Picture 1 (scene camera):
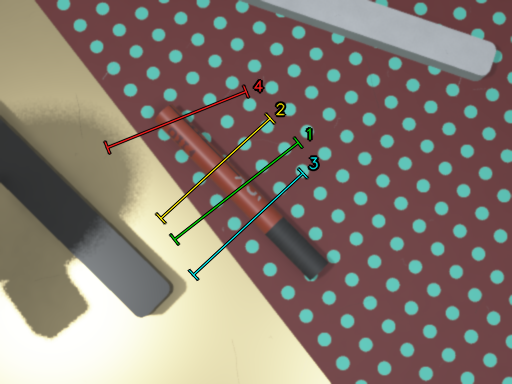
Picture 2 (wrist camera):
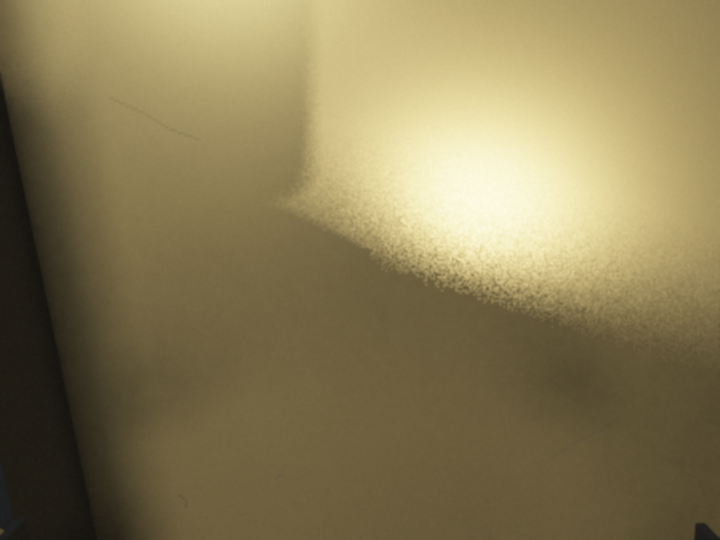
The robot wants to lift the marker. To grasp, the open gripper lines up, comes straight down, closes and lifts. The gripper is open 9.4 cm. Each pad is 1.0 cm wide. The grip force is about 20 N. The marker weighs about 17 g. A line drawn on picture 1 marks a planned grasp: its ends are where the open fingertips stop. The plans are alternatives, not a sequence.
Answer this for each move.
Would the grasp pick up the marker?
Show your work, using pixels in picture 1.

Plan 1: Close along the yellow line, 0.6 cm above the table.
Open fingertips: (160, 218) and (270, 118)
Way in: clear.
The fingers overlap it by 1.0 cm from their tips.
Width at the pads: 1.5 cm
Once gripped, the pads press on it head-on.
Weight: about 17 g
Center of mass: (241, 191), 2.2 cm horizontally from the middle of where it's gripped
The pads can hold that.
Answer: Yes.

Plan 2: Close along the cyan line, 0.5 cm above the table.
Open fingertips: (193, 274) and (302, 173)
Way in: clear.
The fingers overlap it by 1.2 cm from their tips.
Width at the pads: 1.6 cm
Once gripped, the pads press on it head-on.
Weight: about 17 g
Center of mass: (241, 191), 1.8 cm horizontally from the middle of where it's gripped
The pads can hold that.
Answer: Yes.
